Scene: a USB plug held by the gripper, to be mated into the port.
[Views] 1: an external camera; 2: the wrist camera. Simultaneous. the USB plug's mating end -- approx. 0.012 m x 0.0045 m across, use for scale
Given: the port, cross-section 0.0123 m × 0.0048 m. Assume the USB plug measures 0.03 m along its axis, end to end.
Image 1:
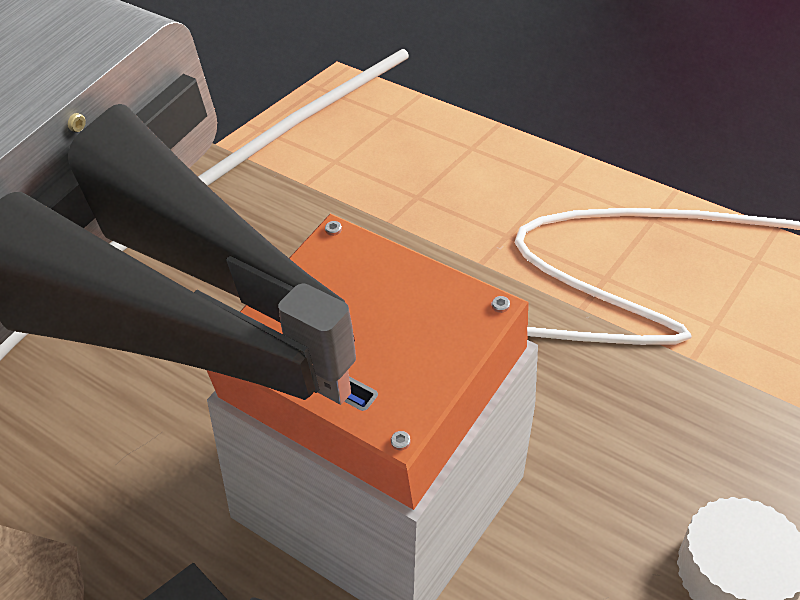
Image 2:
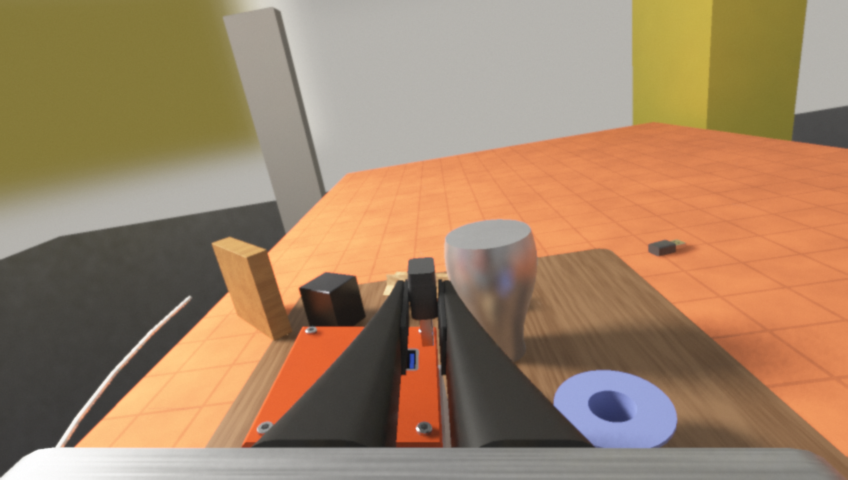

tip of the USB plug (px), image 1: [326, 389]
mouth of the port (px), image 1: [349, 390]
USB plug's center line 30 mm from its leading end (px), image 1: [313, 307]
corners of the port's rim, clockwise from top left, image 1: [335, 373], [374, 394], [363, 407], [325, 387]
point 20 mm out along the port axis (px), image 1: [339, 345]
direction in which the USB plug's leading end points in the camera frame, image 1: [0.04, 0.67, 0.74]
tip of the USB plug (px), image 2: [427, 337]
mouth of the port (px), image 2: [409, 359]
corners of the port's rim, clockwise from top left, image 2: [404, 350], [416, 350], [415, 368], [402, 368]
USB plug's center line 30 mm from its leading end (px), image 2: [420, 265]
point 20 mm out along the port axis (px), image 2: [409, 313]
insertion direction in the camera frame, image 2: [0.00, 0.94, 0.33]
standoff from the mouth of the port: 9.8 mm
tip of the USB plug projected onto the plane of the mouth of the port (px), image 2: [427, 359]
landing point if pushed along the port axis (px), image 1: [332, 410]

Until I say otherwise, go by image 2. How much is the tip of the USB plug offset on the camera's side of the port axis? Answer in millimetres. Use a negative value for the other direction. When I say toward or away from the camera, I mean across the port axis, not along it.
0.5

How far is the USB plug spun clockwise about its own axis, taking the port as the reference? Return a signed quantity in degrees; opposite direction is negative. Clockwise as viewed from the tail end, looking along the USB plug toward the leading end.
0

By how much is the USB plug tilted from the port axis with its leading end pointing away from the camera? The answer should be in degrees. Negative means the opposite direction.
0

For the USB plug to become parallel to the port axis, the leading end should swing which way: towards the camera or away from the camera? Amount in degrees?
0°

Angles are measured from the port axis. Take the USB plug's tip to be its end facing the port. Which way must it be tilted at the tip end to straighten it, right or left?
left

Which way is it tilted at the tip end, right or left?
right

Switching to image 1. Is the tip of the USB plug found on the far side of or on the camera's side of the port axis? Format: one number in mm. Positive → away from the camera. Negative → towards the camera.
-4.4

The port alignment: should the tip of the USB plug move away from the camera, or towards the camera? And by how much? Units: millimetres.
away, 4.4 mm

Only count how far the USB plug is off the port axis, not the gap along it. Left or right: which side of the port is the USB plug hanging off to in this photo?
left
